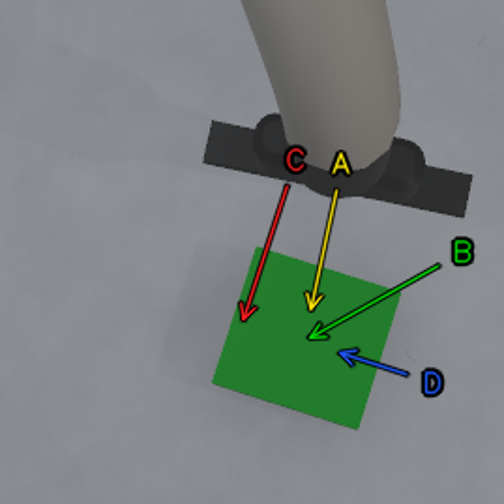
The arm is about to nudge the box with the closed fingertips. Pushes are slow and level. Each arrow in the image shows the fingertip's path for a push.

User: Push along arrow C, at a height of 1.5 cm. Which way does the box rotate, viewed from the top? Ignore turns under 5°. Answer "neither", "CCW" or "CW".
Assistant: CCW

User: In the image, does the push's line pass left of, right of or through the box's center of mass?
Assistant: Left of it

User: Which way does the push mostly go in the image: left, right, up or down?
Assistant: down

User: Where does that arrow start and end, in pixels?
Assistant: From (287, 185) to (243, 319)
